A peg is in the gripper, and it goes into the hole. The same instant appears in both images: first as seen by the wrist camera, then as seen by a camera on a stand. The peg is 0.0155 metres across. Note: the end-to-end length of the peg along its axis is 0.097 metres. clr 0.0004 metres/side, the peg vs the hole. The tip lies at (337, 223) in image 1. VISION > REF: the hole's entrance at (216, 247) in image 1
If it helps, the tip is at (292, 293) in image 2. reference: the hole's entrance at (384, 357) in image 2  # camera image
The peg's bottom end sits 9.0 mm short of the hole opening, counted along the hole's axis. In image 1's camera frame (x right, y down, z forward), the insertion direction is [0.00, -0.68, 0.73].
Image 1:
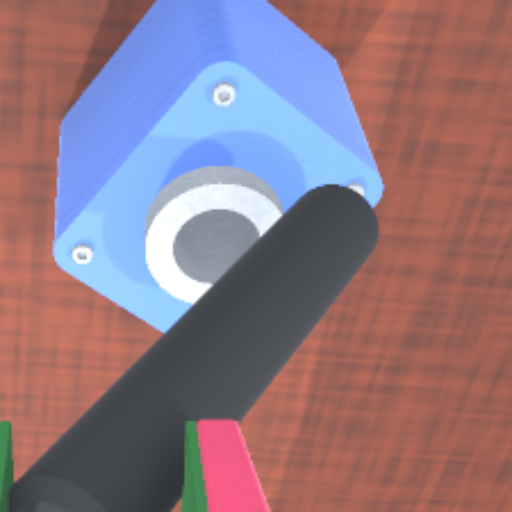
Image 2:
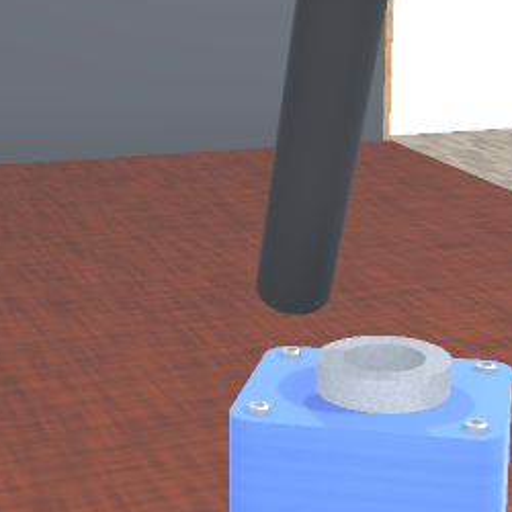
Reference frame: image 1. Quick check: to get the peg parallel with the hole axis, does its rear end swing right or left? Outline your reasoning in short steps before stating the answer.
Tip at (337, 223)
50 mm back along its center line: (223, 353)
If it were straight, that would be at (396, 416)
The difference has a component of 155.2 px left
At about 7.34 px/mm, that's 155.2 / 7.34 = 21.1 mm
Its rear end leans asin(21.1 / 50) = 25° that way, so its tip points right
So: right
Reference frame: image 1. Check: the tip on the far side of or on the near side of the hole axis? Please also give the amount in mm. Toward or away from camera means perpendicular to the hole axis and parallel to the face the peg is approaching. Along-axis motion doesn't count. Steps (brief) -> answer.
Image 1: tip at (337, 223), hole at (216, 247)
Image 2: tip at (292, 293), hole at (384, 357)
Let g be the gap along the axis, d the offset away from image 1's camera, and s the offset to the right in image 1
s ≈ 21.6 mm
In image 1 it looks -0.6 mm out along the axis: 0.55 g + 0.83 d - 0.08 s = -0.6
In image 2 it looks 12.3 mm out along the axis: 0.94 g + 0.25 d + 0.23 s = 12.3
Solving: g = 9.0 mm, d = -4.6 mm
So: near side, 4.6 mm
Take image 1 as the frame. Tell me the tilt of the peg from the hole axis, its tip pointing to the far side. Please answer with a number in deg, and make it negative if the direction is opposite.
+16
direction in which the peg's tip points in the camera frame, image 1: [0.48, -0.50, 0.72]
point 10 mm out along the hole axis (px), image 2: (385, 308)
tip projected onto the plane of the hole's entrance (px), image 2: (291, 335)
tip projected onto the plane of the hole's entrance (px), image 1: (329, 196)
